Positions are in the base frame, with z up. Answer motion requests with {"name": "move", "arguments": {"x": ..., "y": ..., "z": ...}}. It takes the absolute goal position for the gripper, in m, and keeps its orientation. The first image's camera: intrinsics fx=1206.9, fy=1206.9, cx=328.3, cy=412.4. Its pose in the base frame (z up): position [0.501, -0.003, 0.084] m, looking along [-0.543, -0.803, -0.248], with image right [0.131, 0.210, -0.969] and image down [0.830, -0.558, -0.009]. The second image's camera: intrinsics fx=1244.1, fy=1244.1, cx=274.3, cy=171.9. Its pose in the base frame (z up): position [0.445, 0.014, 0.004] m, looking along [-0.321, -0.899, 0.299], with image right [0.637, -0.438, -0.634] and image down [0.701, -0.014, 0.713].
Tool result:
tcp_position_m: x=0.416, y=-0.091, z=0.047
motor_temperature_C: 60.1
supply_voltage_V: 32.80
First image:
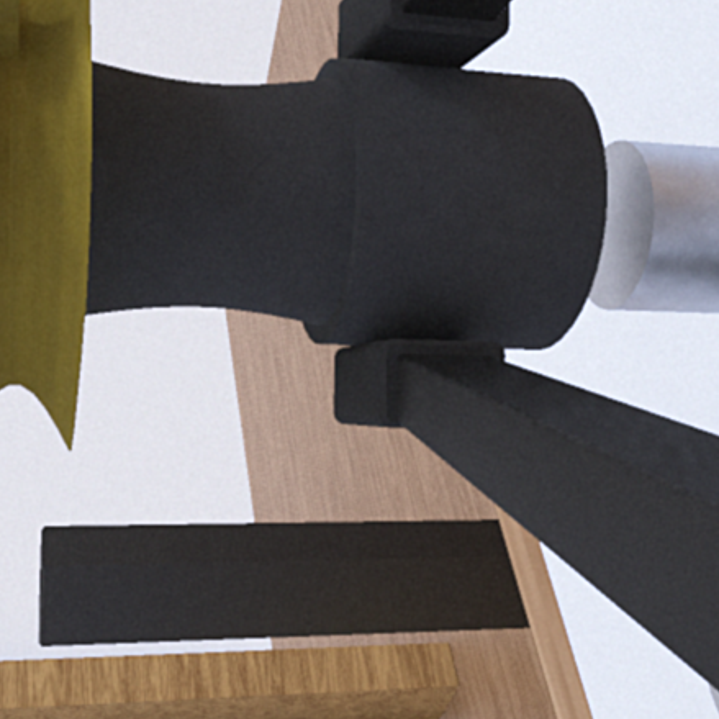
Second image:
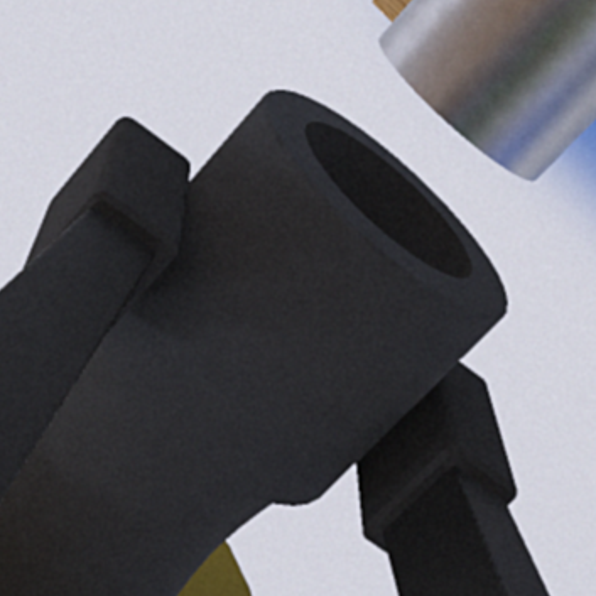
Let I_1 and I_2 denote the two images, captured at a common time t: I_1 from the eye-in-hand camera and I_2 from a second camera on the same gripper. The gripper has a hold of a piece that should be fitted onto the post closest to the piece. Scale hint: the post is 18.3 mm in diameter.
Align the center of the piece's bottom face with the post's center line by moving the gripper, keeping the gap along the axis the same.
{"name": "move", "arguments": {"x": 0.414, "y": -0.094, "z": 0.047}}
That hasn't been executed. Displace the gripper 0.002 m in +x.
{"name": "move", "arguments": {"x": 0.418, "y": -0.091, "z": 0.047}}
